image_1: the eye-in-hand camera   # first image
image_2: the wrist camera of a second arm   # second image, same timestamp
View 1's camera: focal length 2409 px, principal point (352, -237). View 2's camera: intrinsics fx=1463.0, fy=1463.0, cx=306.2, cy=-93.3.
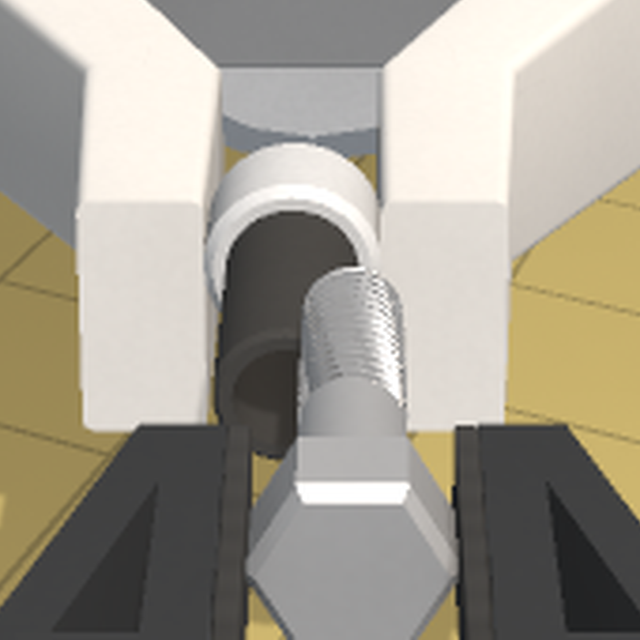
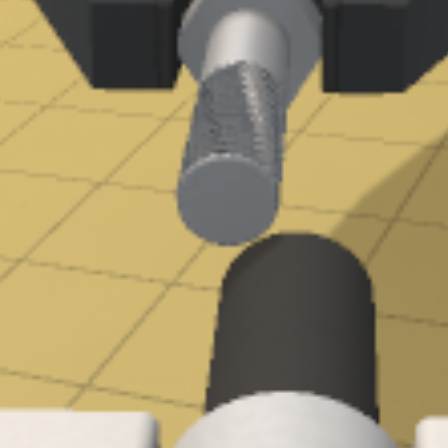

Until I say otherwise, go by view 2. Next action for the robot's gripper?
Move the grasped object 4.4 mm right and 5.5 mm away from the camera. Then push it straight in.
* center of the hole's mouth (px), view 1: (285, 398)
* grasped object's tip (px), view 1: (352, 310)
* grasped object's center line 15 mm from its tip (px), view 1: (352, 448)
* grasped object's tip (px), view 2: (227, 202)
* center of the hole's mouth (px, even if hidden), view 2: (297, 295)
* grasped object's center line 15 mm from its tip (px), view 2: (243, 88)
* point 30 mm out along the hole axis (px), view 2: (308, 75)
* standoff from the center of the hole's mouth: 0.2 mm
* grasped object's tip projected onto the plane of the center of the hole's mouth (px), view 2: (227, 204)
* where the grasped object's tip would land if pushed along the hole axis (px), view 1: (352, 309)

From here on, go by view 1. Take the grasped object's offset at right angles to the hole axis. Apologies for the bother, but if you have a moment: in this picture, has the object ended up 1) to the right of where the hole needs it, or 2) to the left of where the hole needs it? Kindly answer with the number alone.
1

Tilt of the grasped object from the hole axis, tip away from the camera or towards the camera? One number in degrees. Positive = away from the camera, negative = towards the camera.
0
